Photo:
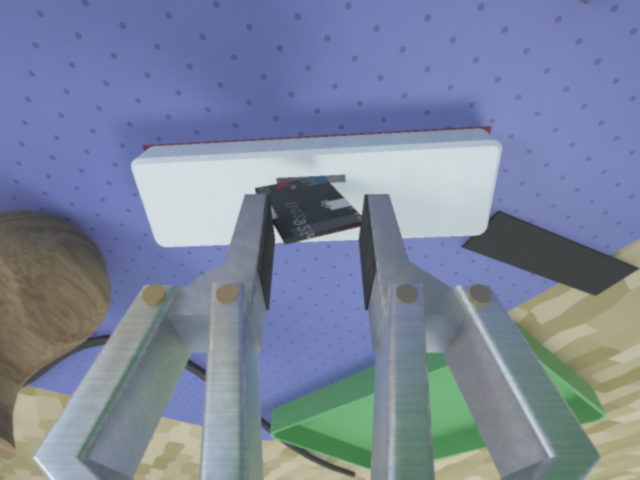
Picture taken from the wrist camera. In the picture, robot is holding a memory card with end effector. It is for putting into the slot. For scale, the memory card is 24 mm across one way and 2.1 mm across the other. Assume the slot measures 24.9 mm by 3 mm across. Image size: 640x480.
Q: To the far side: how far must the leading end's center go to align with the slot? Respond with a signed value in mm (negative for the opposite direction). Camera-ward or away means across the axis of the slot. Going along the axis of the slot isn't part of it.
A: 0
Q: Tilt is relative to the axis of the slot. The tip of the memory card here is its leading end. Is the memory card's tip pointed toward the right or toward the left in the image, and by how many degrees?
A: Toward the left, 24°
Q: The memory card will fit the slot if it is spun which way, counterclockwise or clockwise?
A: counterclockwise
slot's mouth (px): [310, 180]
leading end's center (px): [289, 183]
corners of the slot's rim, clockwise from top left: [275, 177], [345, 174], [345, 182], [276, 185]
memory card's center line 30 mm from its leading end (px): [323, 228]
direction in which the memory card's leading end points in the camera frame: [-0.37, -0.53, 0.76]
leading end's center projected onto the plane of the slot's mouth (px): [291, 175]
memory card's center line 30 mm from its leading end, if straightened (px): [279, 227]
